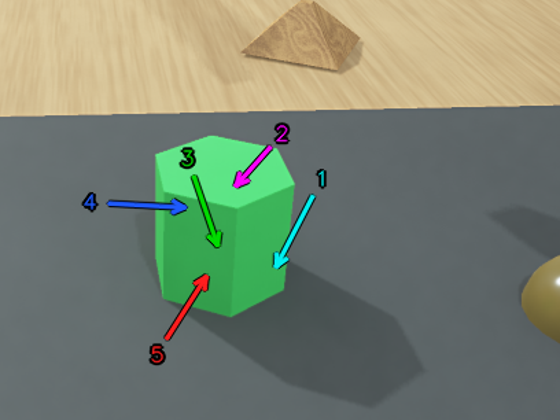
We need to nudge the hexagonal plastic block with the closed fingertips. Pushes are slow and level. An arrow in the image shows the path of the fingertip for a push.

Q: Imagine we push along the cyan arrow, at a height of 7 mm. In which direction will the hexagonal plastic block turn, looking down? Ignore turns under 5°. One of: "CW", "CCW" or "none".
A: CW
